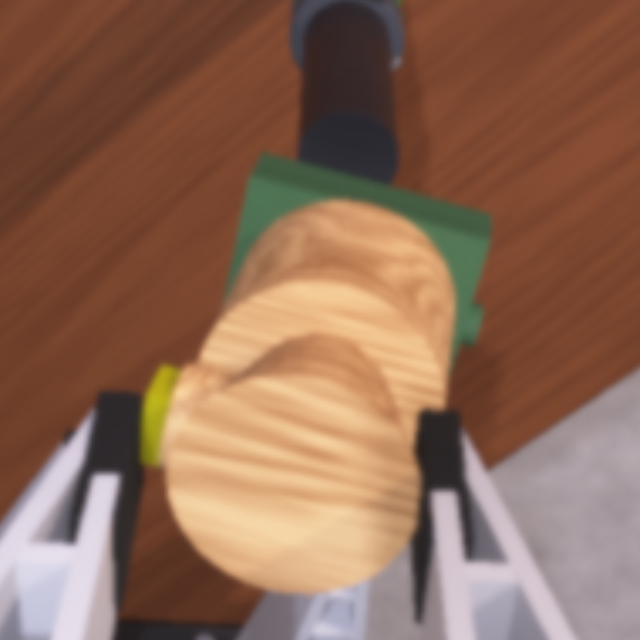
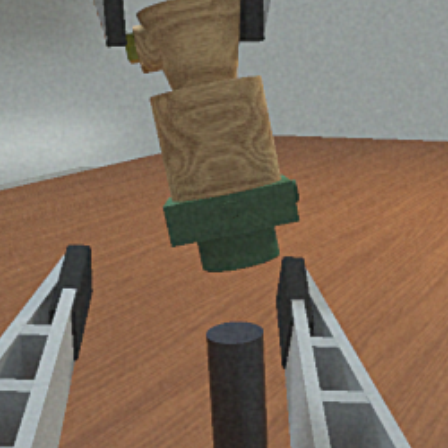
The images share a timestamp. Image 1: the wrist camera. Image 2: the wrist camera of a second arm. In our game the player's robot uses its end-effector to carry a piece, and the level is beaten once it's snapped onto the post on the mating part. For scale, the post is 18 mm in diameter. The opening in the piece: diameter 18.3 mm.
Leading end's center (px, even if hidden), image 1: [362, 249]
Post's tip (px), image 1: [348, 158]
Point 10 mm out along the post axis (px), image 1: [348, 185]
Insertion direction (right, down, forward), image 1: [-0.06, -0.60, 0.80]
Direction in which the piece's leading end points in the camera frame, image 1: [0.06, -0.47, 0.88]
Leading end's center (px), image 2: [241, 261]
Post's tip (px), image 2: [234, 332]
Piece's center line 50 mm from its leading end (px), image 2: [206, 93]
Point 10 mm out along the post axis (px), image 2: [233, 302]
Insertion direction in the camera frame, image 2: [0.03, 0.96, 0.28]
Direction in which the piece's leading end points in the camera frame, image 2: [0.19, 0.97, 0.18]
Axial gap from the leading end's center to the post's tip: 24 mm
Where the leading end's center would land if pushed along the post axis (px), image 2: [245, 336]
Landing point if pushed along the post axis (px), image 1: [360, 180]

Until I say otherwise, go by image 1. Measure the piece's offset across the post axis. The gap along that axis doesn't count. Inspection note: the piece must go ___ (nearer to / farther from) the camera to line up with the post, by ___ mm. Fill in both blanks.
Nearer to, 4 mm

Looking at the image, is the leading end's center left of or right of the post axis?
Right

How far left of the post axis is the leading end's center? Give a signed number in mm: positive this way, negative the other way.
-2

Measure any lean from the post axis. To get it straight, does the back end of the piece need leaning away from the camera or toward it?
Away from the camera

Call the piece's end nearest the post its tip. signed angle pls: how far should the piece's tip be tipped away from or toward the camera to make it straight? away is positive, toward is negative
-8°
